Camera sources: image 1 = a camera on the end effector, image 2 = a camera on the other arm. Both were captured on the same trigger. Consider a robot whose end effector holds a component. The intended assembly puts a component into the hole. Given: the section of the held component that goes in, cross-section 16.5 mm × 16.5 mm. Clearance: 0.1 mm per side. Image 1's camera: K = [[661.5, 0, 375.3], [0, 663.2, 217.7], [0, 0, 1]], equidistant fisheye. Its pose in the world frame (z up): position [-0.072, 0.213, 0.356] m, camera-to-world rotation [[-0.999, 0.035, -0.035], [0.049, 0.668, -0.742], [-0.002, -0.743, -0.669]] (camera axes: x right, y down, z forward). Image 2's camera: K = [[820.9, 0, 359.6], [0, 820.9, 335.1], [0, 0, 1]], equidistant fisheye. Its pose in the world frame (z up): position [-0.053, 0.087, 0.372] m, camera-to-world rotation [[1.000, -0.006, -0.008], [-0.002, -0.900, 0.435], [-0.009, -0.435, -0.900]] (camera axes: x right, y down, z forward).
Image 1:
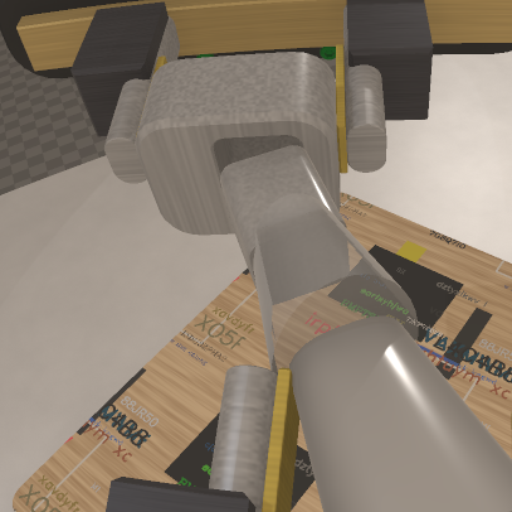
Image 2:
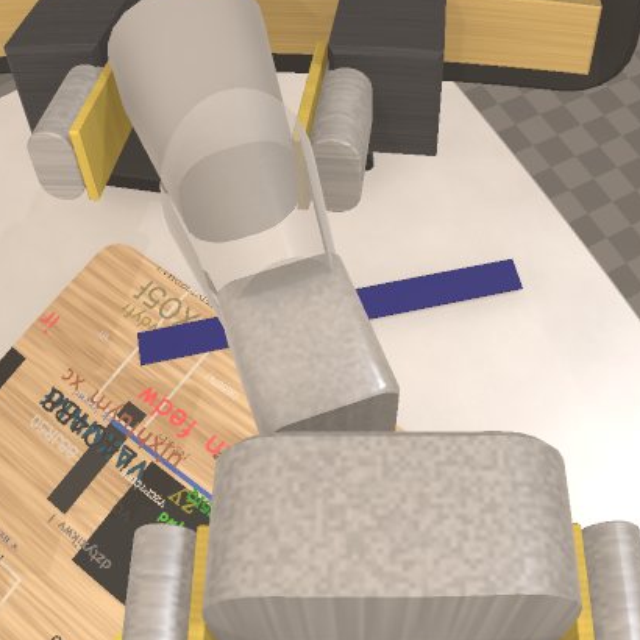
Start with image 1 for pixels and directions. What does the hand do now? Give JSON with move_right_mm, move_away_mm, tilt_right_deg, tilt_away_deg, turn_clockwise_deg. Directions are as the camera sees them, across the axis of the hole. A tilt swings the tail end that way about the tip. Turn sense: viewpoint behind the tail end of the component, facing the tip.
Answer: {"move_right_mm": -1.3, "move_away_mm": 1.5, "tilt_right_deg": -19, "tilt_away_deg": 9, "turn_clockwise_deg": 0}
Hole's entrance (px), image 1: (260, 168)
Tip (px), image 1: (266, 185)
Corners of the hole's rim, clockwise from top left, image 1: (210, 140), (300, 136), (307, 194), (226, 198)
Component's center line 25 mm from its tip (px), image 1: (311, 285)
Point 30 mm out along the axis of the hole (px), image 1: (250, 304)
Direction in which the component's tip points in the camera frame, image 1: [-0.40, -0.67, 0.63]
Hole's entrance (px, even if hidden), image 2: (348, 483)
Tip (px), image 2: (335, 438)
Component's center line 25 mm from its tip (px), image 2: (272, 276)
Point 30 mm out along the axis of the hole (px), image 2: (350, 285)
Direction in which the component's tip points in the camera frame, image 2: [0.35, 0.80, -0.48]
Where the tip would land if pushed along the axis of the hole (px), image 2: (335, 479)
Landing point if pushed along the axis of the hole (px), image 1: (268, 164)
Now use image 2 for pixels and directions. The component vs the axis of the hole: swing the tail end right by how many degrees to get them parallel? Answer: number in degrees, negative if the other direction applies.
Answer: +21
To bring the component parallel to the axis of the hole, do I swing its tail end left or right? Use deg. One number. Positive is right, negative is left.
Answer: +21
